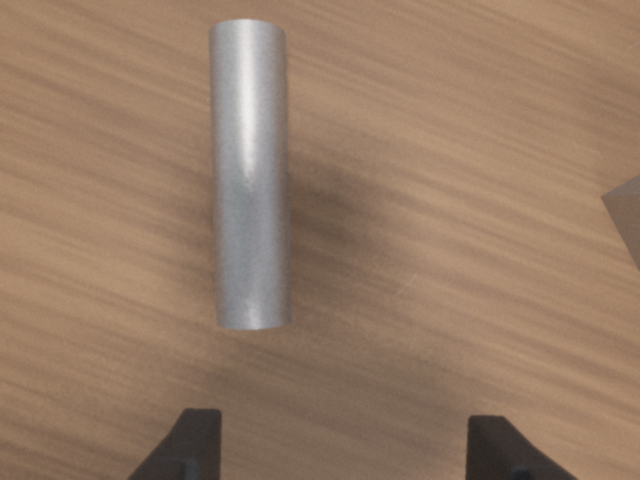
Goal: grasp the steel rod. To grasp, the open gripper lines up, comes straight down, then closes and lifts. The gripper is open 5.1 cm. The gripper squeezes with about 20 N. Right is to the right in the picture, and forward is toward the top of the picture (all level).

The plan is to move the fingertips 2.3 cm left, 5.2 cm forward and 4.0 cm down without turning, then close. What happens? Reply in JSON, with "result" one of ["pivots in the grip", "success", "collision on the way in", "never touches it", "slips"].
{"result": "success"}

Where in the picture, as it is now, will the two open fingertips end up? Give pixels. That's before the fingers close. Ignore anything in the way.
(160, 209) and (342, 215)

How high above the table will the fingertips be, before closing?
1.0 cm
